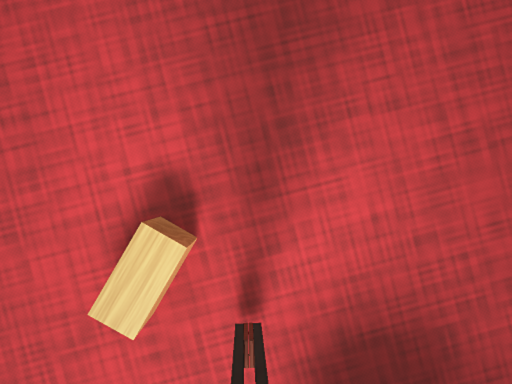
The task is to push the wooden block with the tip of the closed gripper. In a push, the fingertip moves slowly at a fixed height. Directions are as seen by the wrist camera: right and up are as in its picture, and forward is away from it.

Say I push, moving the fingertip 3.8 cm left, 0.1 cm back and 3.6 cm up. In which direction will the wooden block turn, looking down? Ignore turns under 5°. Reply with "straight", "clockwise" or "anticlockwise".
anticlockwise

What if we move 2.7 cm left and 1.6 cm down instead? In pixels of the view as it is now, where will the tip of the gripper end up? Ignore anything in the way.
[190, 369]
